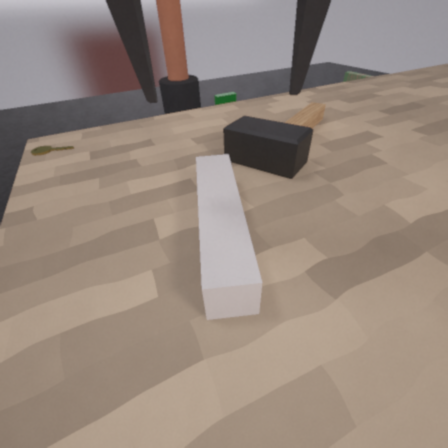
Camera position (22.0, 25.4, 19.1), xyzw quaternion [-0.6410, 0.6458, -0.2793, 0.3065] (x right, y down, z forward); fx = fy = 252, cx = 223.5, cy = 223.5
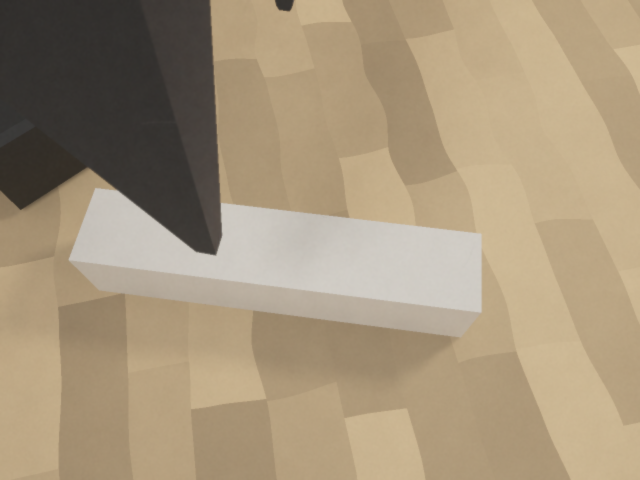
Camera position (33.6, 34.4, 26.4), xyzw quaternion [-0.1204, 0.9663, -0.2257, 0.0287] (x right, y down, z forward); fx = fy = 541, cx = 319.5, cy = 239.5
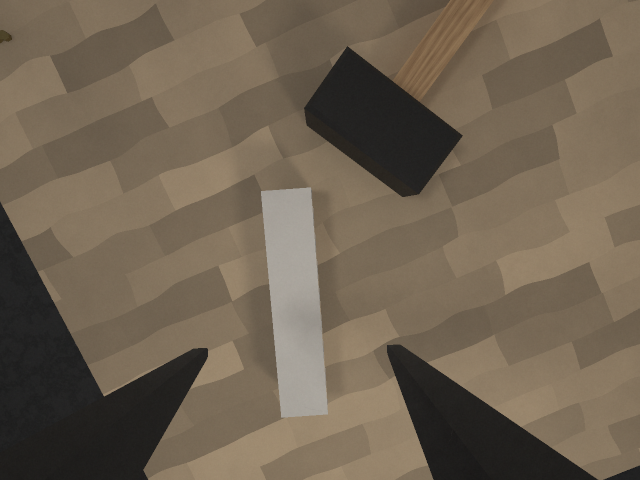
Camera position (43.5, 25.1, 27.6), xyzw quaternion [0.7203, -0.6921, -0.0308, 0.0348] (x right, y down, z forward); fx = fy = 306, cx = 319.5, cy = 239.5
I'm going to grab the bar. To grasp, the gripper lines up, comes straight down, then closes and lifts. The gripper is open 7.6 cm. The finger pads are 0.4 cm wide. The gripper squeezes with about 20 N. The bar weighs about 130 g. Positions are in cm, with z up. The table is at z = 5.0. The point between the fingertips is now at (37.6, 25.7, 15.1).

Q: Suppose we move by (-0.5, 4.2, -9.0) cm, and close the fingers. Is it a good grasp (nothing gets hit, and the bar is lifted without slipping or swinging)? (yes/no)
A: no

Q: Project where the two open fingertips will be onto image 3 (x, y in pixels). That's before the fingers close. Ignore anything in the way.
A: (194, 299) and (300, 297)

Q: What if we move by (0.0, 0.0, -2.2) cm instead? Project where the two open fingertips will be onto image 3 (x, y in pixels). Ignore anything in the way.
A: (224, 330) and (377, 327)

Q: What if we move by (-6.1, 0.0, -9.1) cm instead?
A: (251, 375) and (354, 373)

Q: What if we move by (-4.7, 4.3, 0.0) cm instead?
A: (109, 451) and (283, 448)

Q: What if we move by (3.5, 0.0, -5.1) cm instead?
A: (239, 252) and (371, 250)

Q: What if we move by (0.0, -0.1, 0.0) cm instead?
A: (209, 352) and (388, 348)

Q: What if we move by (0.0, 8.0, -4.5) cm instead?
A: (96, 310) and (230, 308)
